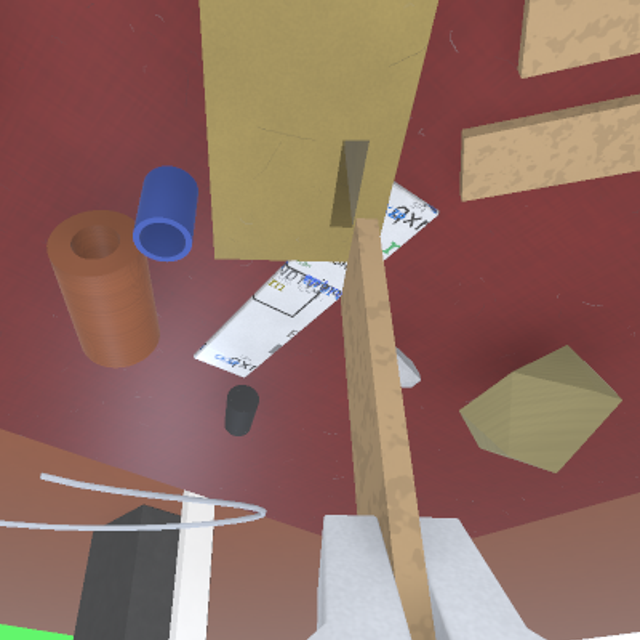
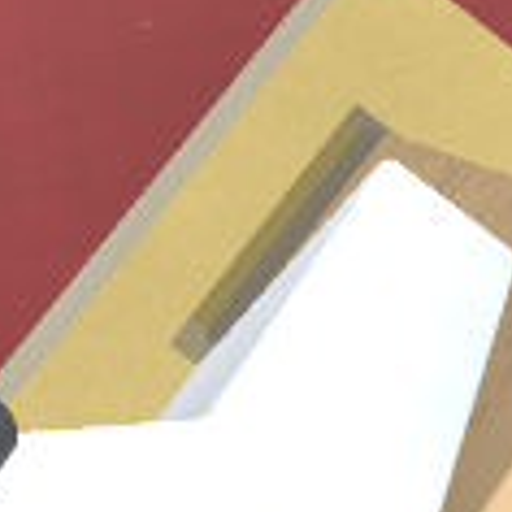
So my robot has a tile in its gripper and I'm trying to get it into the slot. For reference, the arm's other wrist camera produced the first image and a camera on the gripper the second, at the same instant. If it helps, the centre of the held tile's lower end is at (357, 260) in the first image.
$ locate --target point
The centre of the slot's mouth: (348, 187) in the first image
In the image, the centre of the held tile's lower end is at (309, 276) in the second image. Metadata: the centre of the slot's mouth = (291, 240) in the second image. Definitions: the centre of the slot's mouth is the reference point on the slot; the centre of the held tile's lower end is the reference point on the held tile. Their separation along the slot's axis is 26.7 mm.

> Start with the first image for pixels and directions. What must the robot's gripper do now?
It's lined up and straight, so guide it straight in.
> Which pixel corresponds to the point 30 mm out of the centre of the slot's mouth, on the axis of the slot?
(356, 273)
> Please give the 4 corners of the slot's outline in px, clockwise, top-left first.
(342, 139), (369, 140), (352, 227), (329, 227)
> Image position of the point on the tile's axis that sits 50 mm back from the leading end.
(378, 462)
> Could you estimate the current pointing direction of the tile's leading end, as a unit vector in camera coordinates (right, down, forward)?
[0.02, -0.82, 0.57]
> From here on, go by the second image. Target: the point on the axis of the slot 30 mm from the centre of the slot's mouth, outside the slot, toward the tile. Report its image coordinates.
(322, 276)
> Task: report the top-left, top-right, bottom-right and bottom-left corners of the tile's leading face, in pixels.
(385, 132), (427, 164), (229, 428), (184, 395)
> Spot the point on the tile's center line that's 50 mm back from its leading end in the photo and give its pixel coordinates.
(390, 373)
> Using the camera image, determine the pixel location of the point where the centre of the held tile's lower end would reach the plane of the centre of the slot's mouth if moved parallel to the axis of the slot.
(283, 244)
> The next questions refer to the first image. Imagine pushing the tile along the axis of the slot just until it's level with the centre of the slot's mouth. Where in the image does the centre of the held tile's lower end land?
(349, 184)
